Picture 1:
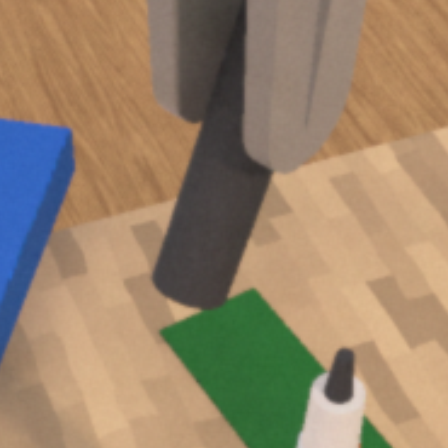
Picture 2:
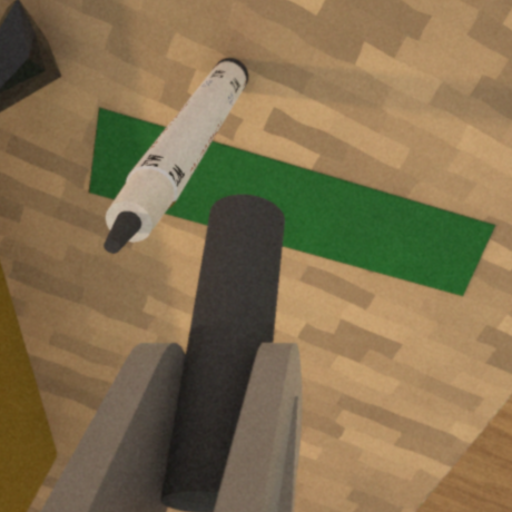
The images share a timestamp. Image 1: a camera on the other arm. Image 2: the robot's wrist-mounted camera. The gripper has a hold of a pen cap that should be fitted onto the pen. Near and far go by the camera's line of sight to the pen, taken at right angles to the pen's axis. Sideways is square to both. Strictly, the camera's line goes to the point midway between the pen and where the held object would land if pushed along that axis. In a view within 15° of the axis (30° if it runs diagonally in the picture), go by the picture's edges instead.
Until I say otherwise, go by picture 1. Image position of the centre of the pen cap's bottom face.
(188, 289)
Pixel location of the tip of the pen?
(345, 354)
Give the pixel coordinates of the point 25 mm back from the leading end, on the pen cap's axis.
(234, 157)
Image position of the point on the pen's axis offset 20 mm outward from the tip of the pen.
(359, 272)
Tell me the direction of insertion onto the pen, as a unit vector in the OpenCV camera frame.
[0.01, 0.62, 0.78]
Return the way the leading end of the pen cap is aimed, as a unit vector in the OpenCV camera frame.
[-0.28, 0.82, 0.50]
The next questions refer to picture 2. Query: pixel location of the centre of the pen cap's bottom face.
(247, 216)
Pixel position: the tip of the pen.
(111, 246)
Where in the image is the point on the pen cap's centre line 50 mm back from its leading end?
(210, 497)
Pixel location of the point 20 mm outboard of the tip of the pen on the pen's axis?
(71, 305)
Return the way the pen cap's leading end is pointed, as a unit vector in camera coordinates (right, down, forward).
[0.00, -0.83, 0.55]
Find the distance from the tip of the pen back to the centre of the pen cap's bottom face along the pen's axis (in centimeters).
0.3 cm
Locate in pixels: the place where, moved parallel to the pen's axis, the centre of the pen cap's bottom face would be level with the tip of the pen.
(250, 208)
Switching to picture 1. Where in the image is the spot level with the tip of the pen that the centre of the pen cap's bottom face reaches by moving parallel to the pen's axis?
(188, 301)
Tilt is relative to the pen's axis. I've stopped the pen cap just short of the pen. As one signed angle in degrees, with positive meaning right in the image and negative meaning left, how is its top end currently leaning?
14.6°
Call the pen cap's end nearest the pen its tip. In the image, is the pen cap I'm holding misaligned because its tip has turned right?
No
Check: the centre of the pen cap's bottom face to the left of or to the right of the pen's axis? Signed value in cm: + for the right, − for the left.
-2.7
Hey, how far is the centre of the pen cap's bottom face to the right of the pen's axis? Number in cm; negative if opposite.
-2.7
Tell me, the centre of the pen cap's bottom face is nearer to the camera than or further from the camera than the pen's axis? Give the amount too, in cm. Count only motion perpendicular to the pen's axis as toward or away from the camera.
Further, 0.9 cm
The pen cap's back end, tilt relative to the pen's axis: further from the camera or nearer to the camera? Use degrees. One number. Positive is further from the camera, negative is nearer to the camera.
22.5
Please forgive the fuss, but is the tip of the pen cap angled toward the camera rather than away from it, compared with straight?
Yes
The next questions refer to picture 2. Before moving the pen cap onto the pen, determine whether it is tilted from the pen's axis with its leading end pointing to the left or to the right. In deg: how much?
Left, 14.0°
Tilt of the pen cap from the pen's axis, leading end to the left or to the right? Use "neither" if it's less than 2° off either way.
Left
